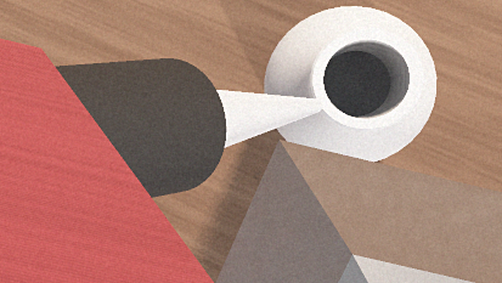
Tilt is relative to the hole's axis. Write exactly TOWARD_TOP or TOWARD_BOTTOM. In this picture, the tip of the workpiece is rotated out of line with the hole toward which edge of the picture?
TOWARD_TOP
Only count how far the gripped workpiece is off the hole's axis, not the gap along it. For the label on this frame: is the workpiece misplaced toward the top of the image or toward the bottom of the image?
Bottom
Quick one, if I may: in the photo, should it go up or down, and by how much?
Up, 4 mm
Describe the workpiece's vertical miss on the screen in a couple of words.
Too far down
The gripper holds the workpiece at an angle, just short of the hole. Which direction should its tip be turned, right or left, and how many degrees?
Left, 31.6 degrees
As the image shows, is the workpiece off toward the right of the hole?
No
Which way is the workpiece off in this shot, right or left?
It's off to the left.
